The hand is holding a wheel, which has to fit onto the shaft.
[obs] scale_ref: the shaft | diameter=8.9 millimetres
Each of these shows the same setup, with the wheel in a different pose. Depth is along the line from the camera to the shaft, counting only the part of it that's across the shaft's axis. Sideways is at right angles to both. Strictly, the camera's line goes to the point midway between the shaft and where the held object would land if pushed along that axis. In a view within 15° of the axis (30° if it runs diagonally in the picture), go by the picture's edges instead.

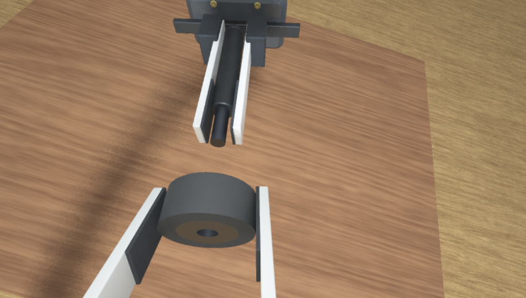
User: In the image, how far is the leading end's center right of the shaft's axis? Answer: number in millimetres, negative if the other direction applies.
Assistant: 1.7
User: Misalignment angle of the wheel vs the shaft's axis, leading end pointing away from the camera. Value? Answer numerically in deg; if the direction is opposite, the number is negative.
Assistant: 8
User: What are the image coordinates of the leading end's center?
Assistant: [213, 195]

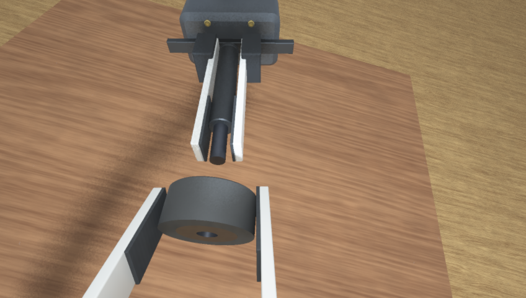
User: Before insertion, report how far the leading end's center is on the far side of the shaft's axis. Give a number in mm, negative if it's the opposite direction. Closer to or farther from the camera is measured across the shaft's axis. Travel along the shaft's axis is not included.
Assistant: 2.3
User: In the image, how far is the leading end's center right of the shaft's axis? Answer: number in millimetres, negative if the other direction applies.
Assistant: 0.2
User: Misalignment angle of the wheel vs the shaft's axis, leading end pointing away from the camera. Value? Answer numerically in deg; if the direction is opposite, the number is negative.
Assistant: -3
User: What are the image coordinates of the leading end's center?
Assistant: [214, 195]

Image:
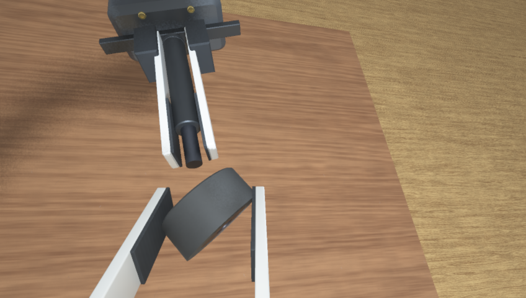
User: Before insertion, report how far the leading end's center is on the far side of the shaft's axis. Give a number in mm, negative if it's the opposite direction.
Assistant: 0.2
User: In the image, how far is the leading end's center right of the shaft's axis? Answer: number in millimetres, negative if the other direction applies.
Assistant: -0.3
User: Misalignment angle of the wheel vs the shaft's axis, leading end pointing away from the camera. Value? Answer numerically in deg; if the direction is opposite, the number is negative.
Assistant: -8
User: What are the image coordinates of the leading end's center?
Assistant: [199, 197]

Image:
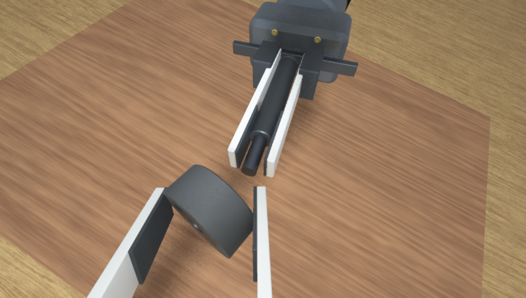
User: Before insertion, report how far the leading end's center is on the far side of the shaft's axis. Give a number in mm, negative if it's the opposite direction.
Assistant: -0.8
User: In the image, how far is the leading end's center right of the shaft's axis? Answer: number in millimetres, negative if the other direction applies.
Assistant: -7.3
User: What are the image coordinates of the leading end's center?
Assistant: [224, 196]

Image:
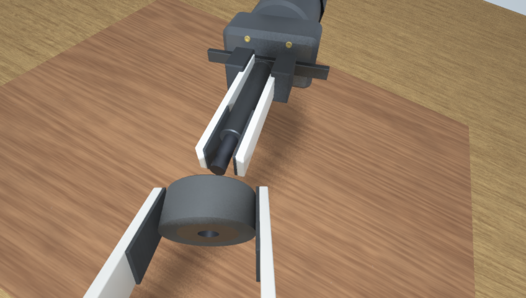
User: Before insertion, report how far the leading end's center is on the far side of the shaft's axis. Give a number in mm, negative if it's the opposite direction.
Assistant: 1.5
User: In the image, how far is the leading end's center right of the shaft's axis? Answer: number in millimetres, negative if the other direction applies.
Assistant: 3.0
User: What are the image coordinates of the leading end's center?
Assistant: [212, 195]

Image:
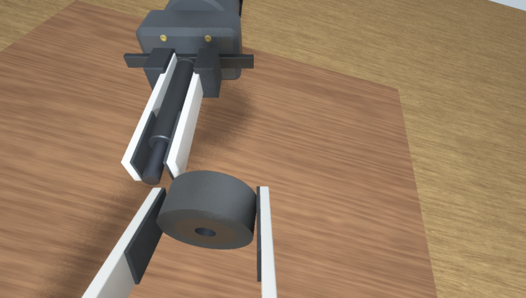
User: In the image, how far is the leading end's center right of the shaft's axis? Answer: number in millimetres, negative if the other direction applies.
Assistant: 32.6
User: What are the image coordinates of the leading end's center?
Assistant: [215, 195]

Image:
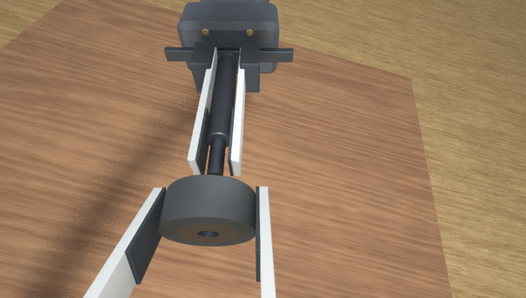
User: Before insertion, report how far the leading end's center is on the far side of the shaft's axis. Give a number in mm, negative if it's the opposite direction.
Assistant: 0.0
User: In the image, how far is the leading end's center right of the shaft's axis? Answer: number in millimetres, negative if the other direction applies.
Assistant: 0.0
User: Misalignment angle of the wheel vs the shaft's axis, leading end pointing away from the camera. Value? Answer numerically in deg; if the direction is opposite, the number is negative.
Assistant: 0
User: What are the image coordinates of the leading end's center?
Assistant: [212, 195]

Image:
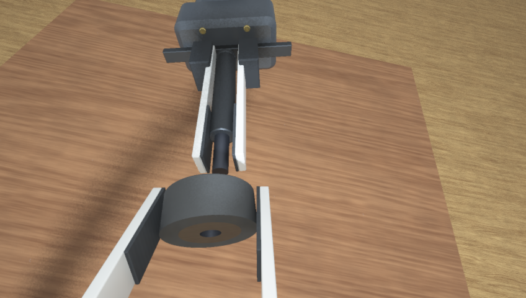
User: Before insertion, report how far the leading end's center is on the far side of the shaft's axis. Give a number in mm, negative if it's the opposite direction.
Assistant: 2.3
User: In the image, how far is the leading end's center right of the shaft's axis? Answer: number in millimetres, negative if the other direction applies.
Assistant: -4.1
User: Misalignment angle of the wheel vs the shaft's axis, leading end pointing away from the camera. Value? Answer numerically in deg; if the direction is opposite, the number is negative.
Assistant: 1
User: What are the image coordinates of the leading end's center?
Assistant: [210, 195]
